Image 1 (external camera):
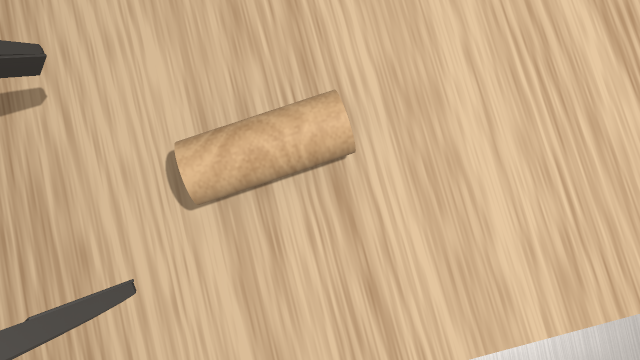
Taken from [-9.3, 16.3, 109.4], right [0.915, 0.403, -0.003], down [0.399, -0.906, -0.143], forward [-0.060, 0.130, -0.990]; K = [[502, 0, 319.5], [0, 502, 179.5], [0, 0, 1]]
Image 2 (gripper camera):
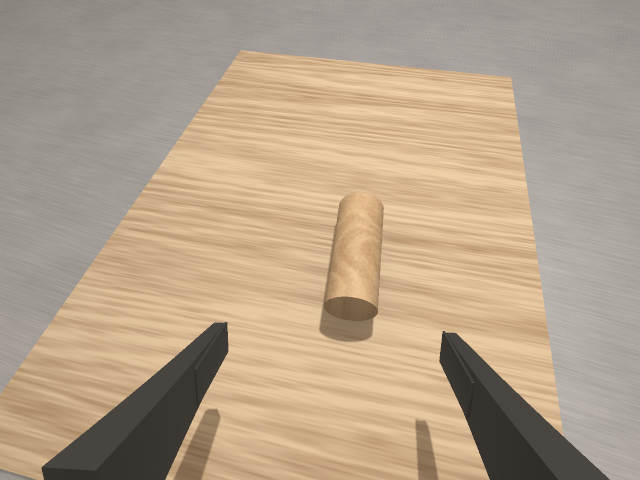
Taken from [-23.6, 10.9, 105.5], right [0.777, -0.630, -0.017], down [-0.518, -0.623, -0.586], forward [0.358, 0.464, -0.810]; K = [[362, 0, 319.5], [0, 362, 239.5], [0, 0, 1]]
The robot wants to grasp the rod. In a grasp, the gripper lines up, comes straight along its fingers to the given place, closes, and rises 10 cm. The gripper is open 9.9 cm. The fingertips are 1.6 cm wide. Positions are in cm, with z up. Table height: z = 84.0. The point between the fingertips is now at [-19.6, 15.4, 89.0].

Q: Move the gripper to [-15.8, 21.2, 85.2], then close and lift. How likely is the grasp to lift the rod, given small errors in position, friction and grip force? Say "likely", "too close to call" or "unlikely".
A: likely

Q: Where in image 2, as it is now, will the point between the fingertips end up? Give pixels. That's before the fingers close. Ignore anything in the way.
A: [318, 261]

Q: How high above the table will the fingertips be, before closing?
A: 1.2 cm

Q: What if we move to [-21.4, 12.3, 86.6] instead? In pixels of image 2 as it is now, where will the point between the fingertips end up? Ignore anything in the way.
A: [344, 434]

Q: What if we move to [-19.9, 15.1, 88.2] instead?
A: [330, 357]

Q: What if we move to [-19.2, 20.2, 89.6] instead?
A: [277, 263]

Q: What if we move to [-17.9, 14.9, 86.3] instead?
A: [361, 346]

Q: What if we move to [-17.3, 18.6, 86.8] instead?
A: [326, 289]

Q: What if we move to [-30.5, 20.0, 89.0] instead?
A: [60, 420]

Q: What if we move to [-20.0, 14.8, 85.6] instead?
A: [332, 377]
